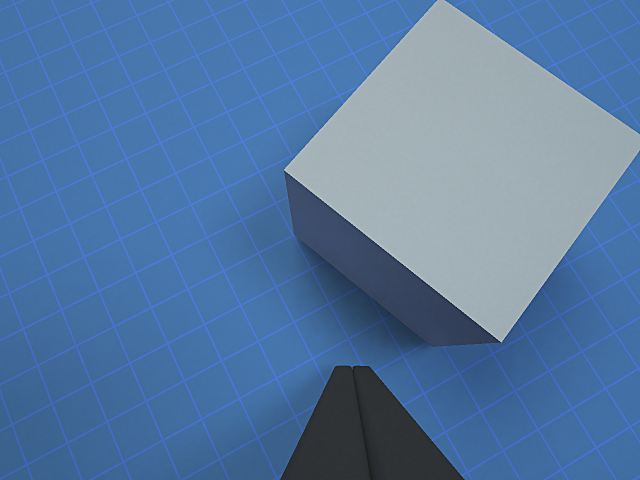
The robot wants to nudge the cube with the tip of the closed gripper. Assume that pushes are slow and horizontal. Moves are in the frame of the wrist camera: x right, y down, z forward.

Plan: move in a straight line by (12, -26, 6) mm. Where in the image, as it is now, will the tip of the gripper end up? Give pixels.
(395, 273)

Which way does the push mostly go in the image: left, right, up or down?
up

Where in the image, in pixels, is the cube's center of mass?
(435, 196)

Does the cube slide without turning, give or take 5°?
Yes.
